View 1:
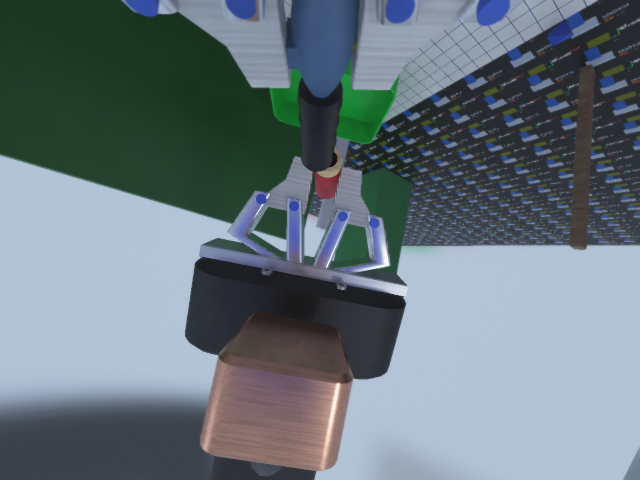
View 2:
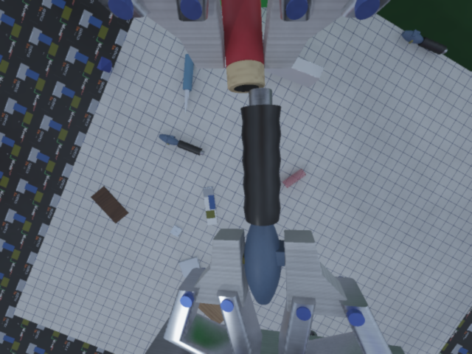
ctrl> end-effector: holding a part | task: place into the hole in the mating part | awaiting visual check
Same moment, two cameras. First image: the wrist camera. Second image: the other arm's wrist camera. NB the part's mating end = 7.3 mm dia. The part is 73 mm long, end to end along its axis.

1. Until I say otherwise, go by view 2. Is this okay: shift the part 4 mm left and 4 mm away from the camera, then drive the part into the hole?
Not yet. Tilt the part's tail end 2 degrees right and 2 degrees towards the camera, pivoting on its leading end. Then make that move, and push it straight in.
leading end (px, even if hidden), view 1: (316, 163)
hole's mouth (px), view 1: (327, 158)
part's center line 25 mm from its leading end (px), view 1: (318, 126)
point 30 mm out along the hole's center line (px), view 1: (330, 114)
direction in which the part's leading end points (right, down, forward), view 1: [-0.08, 0.21, 0.97]
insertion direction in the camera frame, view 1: [-0.04, 0.18, 0.98]
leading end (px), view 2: (260, 90)
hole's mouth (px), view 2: (246, 88)
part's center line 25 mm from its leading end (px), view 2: (261, 170)
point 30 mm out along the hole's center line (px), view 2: (252, 178)
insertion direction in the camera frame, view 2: [-0.07, -0.99, -0.13]
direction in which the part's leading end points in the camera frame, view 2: [-0.03, -0.98, -0.18]
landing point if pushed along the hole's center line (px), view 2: (260, 83)
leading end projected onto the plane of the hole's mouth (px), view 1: (316, 165)
